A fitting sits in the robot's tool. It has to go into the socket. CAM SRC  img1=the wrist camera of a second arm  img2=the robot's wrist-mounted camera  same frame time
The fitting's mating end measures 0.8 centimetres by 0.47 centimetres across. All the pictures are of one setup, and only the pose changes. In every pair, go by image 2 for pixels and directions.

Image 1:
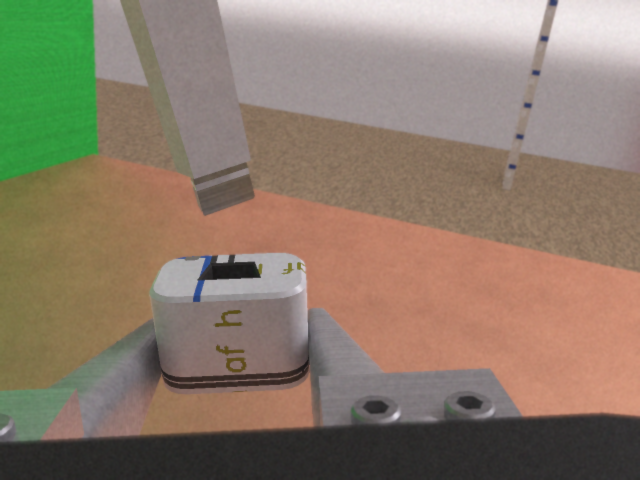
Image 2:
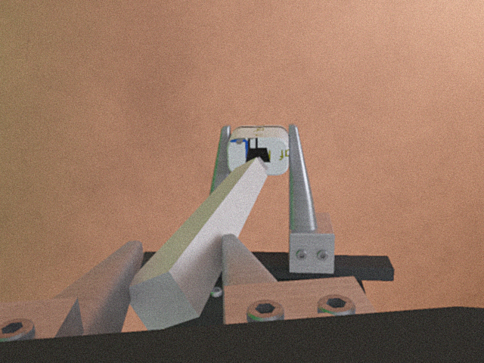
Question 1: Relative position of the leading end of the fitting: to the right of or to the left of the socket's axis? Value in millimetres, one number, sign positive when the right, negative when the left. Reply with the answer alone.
0
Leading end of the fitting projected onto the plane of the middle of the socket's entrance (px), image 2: [257, 155]

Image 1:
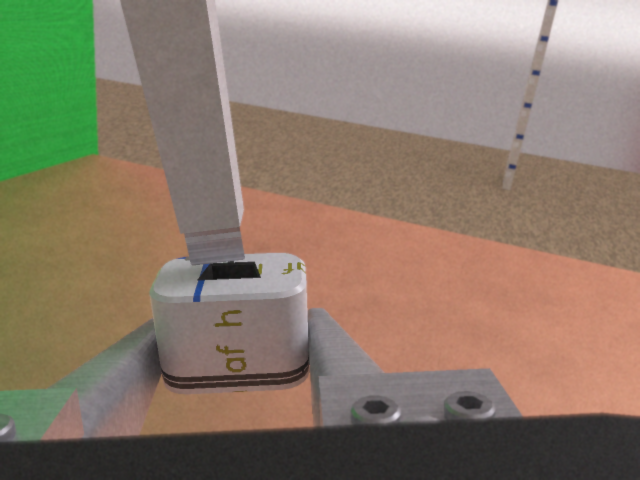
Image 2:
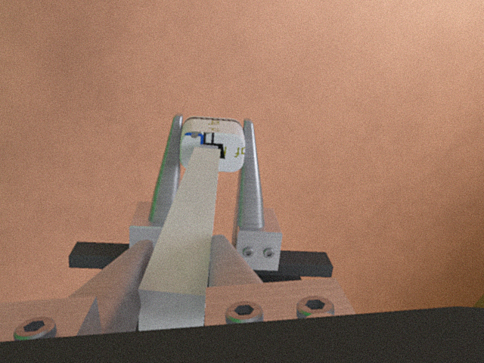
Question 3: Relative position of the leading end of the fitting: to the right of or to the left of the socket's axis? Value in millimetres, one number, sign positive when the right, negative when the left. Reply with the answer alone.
-1
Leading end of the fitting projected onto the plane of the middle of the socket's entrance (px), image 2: [208, 148]

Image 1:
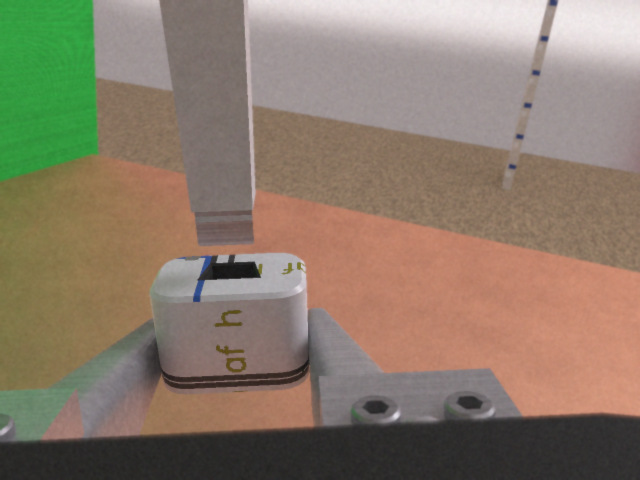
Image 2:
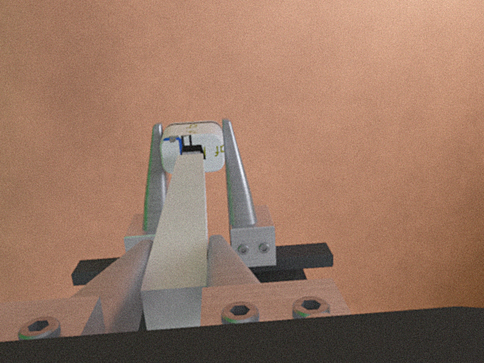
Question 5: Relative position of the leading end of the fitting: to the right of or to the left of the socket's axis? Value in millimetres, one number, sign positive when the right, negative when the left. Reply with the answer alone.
0
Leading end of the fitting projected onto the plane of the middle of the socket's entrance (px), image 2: [192, 152]

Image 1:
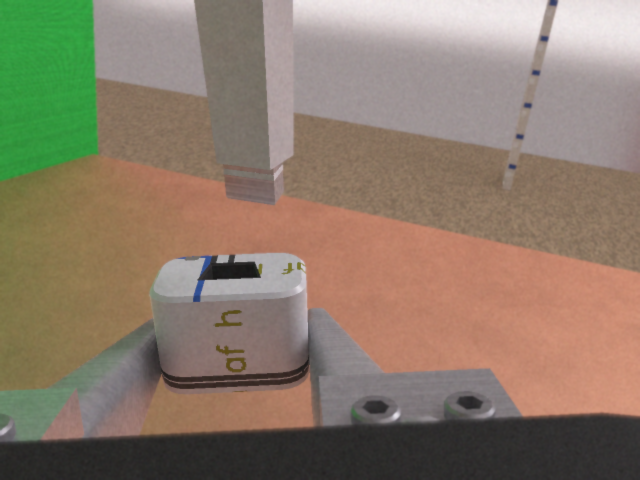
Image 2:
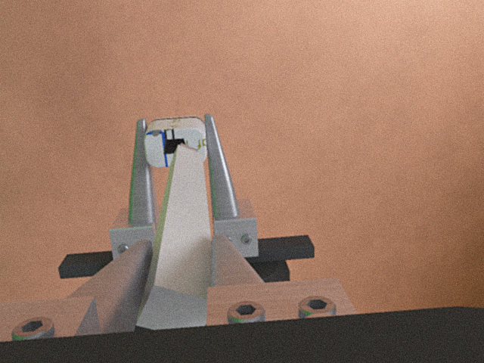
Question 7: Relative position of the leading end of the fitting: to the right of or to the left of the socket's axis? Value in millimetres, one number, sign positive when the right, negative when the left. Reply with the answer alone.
+4
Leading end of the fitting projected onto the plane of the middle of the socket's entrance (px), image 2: [187, 141]

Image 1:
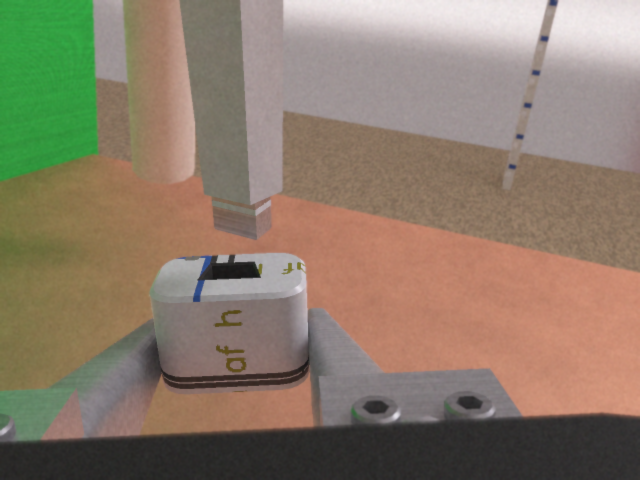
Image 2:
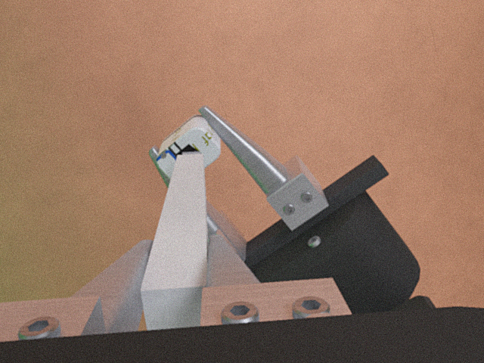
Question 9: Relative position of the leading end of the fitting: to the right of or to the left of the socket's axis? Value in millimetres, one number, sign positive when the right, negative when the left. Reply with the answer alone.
+2
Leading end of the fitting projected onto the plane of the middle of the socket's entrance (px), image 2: [192, 151]

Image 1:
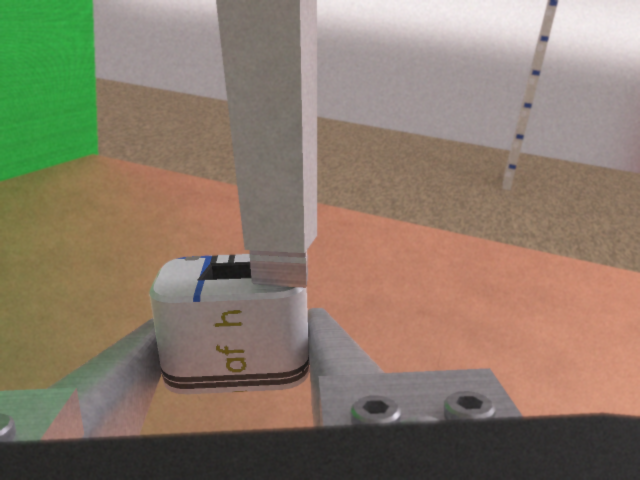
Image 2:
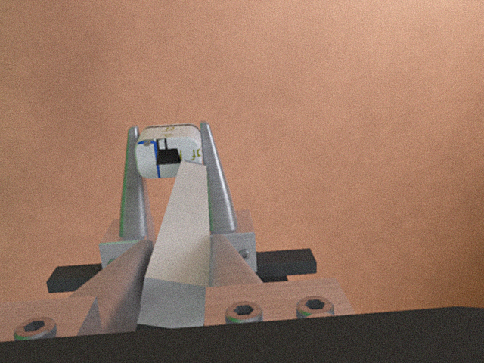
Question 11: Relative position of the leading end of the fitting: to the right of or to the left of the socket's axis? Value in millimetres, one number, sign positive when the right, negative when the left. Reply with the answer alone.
+9
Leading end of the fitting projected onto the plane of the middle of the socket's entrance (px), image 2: [192, 167]
